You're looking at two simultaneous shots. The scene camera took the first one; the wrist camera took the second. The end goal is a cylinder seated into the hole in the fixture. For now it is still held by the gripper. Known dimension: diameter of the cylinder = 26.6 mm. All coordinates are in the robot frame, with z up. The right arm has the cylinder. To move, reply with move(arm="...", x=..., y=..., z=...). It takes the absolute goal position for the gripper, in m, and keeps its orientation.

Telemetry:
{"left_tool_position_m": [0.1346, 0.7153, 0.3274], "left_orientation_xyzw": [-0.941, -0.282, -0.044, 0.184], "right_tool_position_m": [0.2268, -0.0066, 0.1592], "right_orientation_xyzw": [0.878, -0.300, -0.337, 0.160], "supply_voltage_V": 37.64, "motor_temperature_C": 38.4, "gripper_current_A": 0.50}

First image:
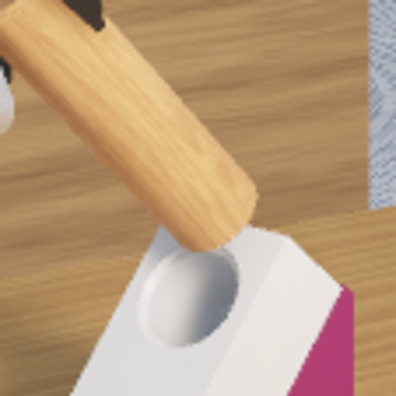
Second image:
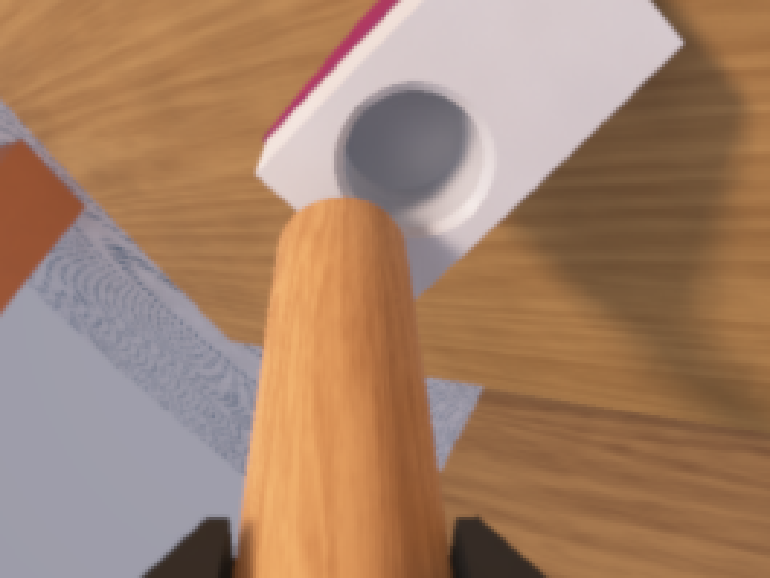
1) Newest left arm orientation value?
[-0.941, -0.282, -0.044, 0.184]
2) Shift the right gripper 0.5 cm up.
move(arm="right", x=0.2268, y=-0.0066, z=0.1642)
